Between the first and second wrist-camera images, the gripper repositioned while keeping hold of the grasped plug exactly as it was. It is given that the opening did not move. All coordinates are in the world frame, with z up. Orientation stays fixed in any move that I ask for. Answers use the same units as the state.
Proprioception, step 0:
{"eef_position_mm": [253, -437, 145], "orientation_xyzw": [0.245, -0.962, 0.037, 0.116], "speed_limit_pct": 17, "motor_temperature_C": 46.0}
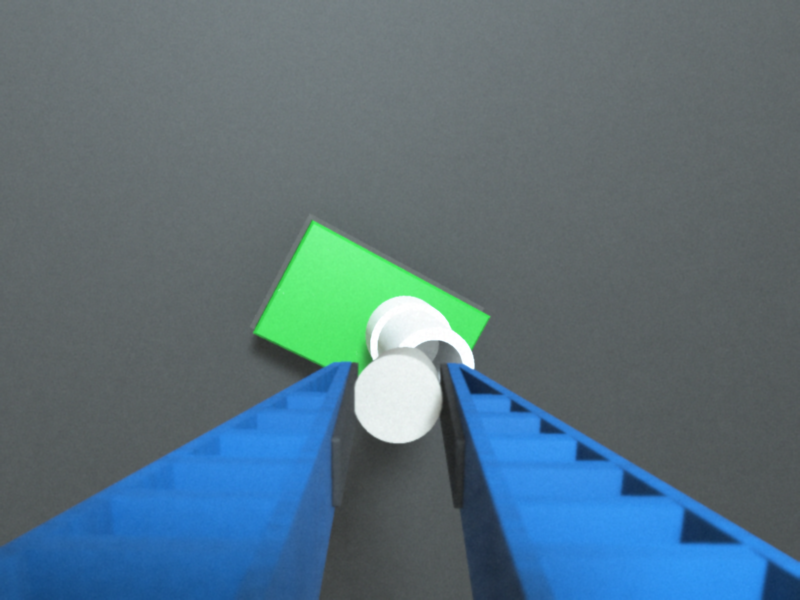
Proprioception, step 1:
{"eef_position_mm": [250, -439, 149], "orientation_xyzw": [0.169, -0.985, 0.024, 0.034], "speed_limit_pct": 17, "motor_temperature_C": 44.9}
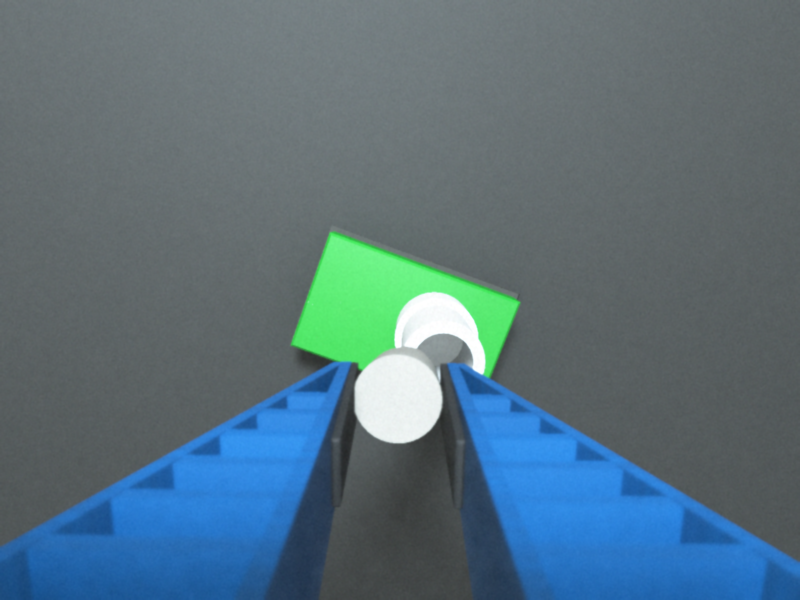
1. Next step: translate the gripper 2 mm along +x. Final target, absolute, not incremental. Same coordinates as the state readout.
[252, -439, 149]
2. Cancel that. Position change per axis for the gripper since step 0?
[-3, -2, 4]
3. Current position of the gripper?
[250, -439, 149]
